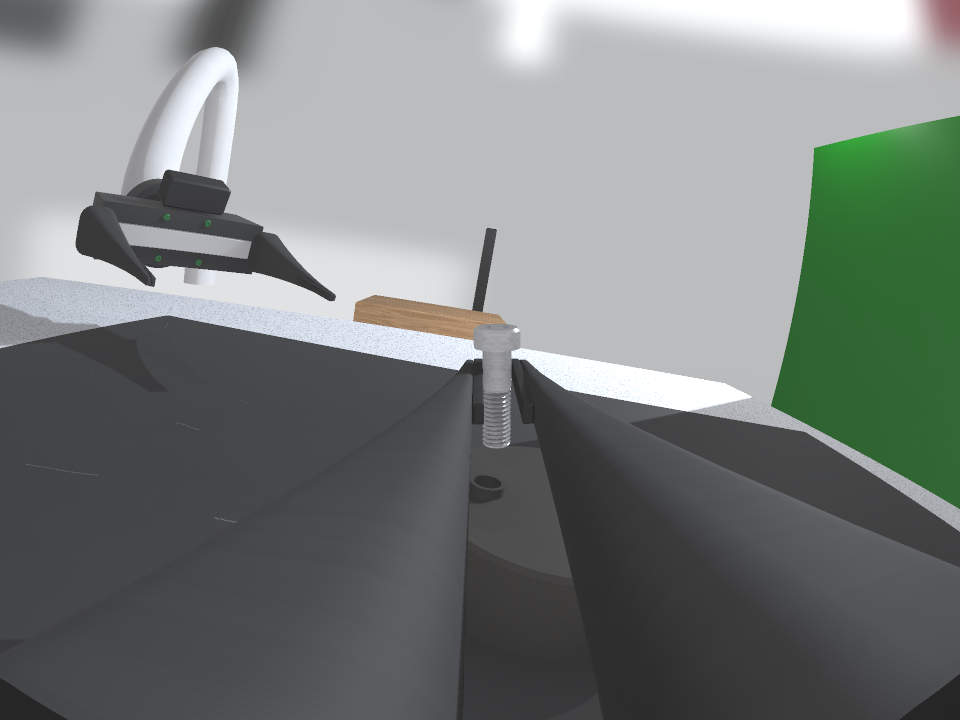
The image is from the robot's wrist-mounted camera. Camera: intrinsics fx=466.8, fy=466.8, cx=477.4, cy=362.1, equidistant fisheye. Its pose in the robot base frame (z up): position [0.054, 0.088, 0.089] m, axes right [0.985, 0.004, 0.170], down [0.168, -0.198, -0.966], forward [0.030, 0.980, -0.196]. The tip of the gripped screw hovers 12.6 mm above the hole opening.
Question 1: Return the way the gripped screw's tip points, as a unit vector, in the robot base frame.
[0.18, 0.04, -0.98]
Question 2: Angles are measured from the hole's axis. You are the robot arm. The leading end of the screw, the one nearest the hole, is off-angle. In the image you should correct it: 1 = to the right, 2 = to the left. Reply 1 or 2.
2
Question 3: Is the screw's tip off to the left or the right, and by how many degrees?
The right, 9.9°
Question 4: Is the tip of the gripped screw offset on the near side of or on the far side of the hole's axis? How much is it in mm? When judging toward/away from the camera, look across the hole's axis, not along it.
Near side, 0.5 mm
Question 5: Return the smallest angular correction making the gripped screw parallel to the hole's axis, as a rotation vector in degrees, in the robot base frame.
[-2, 10, 0]
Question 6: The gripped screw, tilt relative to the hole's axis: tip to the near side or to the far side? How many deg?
Far side, 3.3°
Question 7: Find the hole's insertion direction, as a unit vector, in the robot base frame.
[0.00, 0.00, -1.00]
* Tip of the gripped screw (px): (496, 443)
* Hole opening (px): (487, 481)
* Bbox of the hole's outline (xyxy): [473, 475, 501, 488]
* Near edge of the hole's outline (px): (486, 487)
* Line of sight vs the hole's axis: 64.6°
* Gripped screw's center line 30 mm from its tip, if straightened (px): (516, 339)
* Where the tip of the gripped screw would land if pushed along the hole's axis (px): (488, 482)
